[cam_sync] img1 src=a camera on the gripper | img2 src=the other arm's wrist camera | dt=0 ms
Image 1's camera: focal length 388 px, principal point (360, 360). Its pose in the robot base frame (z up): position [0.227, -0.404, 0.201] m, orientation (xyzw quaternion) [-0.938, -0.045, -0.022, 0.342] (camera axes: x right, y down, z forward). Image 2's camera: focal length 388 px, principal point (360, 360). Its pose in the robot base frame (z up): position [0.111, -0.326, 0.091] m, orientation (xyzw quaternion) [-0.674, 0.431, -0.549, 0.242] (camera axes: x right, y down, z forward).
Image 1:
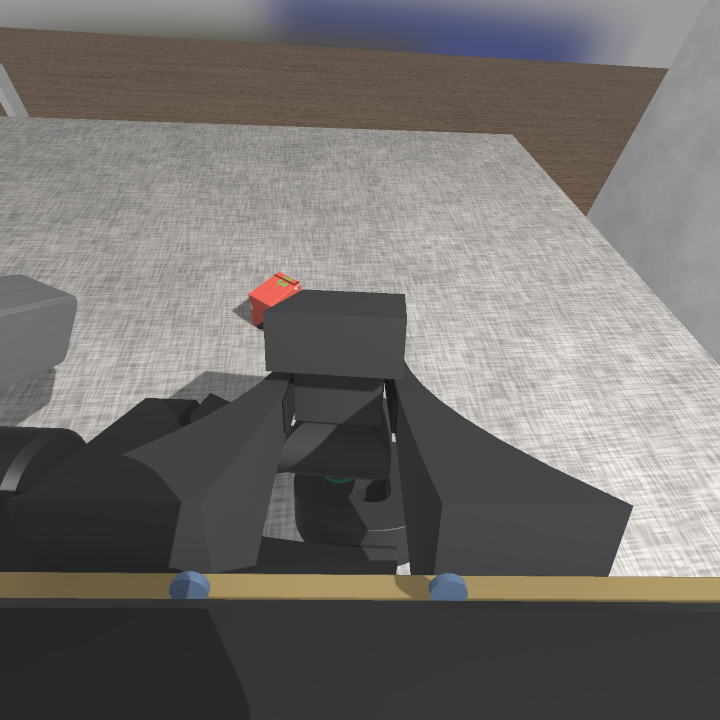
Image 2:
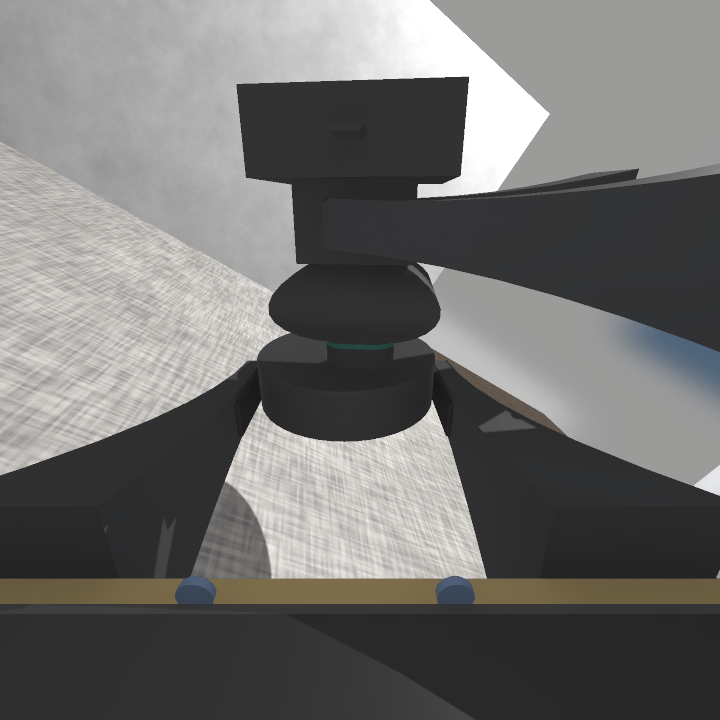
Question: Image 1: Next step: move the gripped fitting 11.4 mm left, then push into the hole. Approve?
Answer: Not yet. That move goes the wrong way. Roll the gripped fitting 5.8° counterclockwise, as seen from its back end. Shift the gripped fitting 11.4 mm right. Then slide it straight in.
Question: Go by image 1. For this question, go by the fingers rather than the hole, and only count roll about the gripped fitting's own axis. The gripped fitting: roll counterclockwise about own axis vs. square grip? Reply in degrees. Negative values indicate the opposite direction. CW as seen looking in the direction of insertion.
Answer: -5.8
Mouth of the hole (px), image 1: (371, 482)
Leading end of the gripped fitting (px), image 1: (341, 480)
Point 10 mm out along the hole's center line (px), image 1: (372, 460)
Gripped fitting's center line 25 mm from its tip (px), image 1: (342, 421)
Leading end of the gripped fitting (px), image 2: (360, 361)
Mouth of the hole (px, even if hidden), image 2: (359, 350)
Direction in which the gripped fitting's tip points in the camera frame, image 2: [0.00, 0.93, 0.38]
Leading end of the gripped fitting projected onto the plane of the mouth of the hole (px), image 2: (360, 364)
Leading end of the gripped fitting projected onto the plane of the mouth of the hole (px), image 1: (341, 482)
